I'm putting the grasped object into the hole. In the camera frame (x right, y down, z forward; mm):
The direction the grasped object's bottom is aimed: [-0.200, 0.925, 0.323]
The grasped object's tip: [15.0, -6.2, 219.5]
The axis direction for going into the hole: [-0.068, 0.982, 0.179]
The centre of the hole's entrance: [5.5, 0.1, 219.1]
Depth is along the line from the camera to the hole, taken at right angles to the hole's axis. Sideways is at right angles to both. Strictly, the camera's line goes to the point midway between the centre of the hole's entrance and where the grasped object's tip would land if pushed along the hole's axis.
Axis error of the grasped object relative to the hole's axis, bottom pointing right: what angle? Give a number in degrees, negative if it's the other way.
-8
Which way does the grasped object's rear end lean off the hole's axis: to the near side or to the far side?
near side
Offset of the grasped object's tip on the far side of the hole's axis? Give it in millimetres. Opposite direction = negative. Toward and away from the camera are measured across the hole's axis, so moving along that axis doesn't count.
2
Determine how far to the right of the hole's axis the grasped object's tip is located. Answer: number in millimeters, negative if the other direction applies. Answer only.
9
